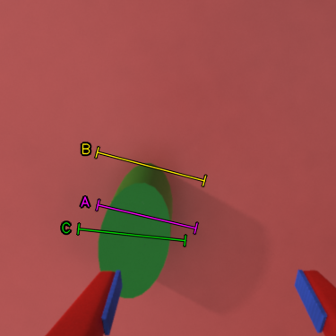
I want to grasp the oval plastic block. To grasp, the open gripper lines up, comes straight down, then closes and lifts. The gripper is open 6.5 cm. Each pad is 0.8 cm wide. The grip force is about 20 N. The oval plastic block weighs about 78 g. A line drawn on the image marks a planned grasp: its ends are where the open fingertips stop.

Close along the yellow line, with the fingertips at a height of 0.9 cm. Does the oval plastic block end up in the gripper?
No
